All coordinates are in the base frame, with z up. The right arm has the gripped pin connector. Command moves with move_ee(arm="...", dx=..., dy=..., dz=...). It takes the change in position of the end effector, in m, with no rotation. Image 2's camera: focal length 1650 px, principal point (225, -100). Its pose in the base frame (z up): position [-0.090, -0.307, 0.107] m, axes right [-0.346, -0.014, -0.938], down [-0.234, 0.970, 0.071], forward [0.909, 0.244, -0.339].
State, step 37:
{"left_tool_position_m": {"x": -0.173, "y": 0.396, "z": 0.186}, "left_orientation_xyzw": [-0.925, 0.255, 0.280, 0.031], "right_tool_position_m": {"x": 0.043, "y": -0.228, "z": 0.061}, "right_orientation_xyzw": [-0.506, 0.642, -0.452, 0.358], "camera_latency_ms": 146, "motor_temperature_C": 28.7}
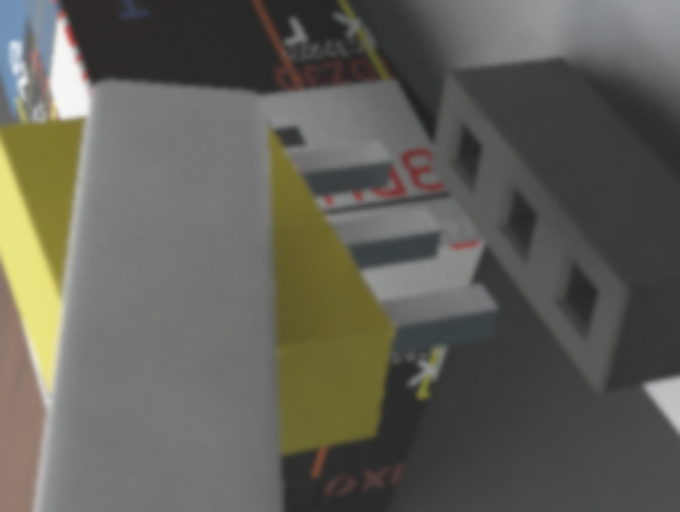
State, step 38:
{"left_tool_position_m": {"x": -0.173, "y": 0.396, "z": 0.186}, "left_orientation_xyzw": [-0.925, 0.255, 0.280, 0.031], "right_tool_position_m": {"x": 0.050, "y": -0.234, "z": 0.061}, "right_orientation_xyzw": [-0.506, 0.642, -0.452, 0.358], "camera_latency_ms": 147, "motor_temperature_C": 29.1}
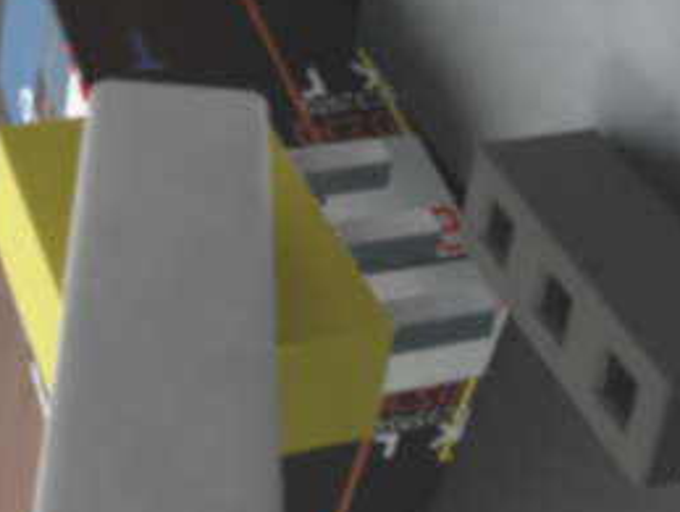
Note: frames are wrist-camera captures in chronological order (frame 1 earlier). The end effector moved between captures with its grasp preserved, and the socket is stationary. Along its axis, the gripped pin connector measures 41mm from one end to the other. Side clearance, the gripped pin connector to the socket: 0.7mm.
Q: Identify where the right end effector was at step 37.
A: {"x": 0.043, "y": -0.228, "z": 0.061}
